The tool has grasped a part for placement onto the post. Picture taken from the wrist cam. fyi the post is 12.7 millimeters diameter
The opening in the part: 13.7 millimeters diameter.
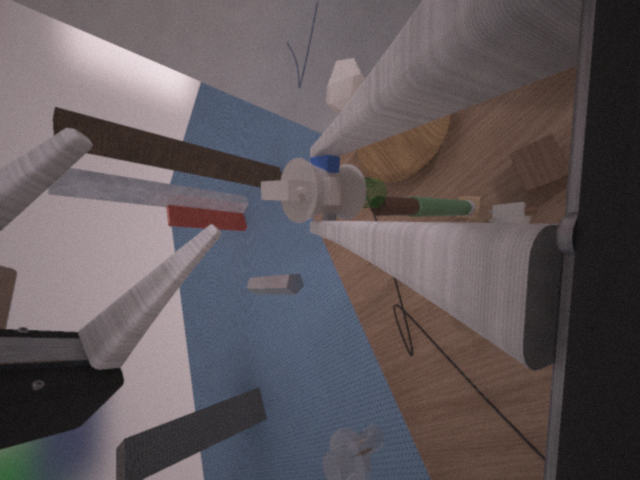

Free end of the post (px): (378, 205)
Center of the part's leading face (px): (374, 193)
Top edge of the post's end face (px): (379, 195)
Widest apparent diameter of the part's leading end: 29 px
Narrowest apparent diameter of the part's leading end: 23 px
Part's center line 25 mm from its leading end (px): (347, 192)
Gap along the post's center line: 2.8 mm
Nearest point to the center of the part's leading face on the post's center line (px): (375, 205)
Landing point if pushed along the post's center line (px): (377, 193)
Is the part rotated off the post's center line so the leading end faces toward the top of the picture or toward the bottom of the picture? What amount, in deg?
2° up
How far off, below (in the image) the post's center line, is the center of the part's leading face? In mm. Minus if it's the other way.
-7.7
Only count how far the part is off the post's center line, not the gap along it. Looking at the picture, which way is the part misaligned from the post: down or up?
Up
